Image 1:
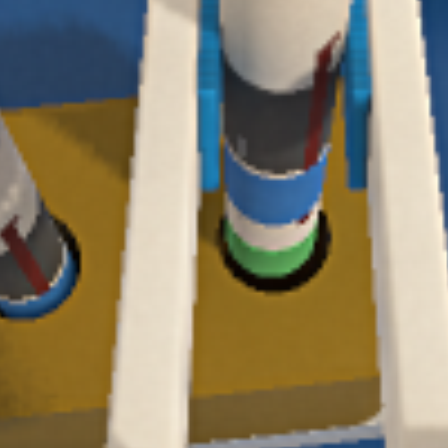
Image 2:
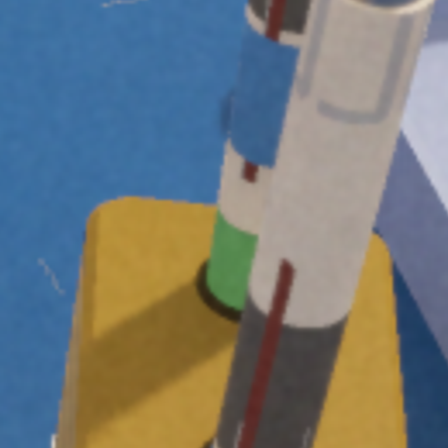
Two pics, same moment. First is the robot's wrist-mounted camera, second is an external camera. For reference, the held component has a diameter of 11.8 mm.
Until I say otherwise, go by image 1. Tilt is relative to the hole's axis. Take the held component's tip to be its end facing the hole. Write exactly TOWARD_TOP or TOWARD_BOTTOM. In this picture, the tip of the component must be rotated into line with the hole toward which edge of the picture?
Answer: TOWARD_TOP
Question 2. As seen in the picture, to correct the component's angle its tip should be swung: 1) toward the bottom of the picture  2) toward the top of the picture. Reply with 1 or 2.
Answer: 2
